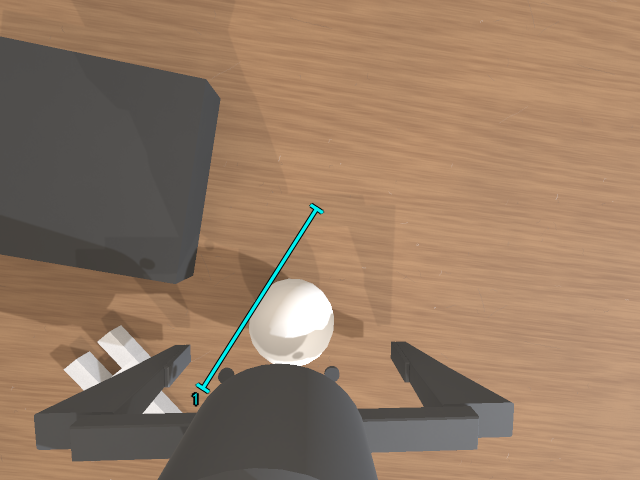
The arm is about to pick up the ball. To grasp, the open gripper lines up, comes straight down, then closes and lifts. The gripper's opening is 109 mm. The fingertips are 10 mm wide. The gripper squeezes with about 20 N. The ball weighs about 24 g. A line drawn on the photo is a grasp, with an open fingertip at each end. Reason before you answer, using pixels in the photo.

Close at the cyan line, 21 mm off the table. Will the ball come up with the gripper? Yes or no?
Open fingertips: [202, 388] and [316, 208]
Way in: clear.
The fingers overlap it by 15 mm from their tips.
They meet a corner or a slope.
That's too steep for friction to hold.
Answer: No
